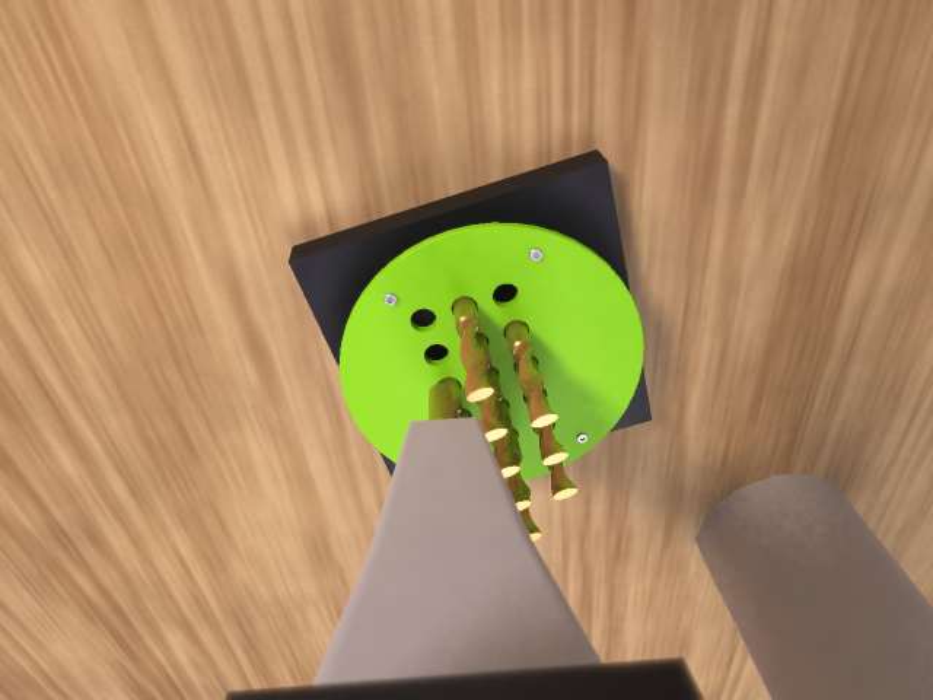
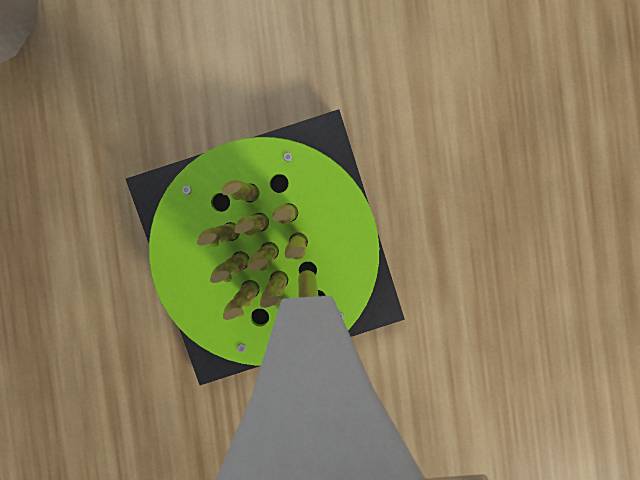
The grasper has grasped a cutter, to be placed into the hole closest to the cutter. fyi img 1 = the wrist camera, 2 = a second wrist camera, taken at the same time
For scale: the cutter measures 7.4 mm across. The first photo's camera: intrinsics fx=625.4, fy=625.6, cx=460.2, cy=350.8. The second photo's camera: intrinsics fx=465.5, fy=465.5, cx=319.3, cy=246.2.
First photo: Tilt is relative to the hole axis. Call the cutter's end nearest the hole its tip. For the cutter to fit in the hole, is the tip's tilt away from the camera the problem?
Yes
